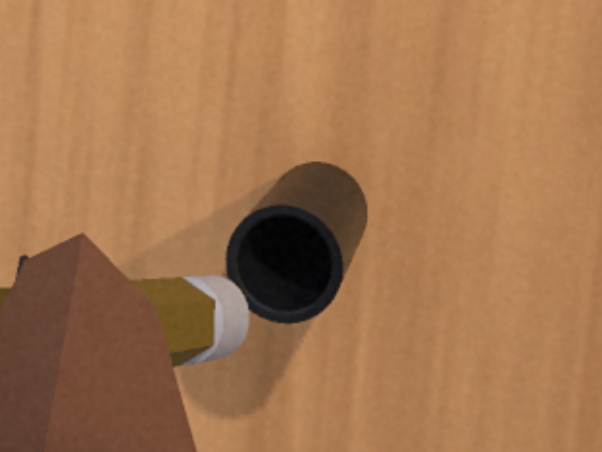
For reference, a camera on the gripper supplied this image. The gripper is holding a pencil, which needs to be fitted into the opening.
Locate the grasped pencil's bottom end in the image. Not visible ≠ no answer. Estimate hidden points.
(215, 316)
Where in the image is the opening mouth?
(283, 264)
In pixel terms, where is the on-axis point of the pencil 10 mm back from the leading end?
(181, 320)
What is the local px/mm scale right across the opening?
6.1
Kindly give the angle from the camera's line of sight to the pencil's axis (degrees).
25.0°
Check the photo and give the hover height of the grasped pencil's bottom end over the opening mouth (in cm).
4.01 cm
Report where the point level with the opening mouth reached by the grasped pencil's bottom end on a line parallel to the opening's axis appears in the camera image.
(271, 241)
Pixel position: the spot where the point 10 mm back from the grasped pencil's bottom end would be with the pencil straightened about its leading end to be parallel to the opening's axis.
(197, 341)
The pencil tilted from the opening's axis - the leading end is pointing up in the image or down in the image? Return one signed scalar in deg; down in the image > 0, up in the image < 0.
12.8
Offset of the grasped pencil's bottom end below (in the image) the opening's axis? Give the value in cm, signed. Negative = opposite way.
-0.37
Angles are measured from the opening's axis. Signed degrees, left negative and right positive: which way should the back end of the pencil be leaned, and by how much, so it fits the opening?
+12.1°
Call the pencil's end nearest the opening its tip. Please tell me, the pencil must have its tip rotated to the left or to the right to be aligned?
To the left.
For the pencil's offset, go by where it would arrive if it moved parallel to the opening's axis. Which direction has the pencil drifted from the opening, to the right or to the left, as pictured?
It has drifted to the left.
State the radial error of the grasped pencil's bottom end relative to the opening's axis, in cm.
0.42 cm
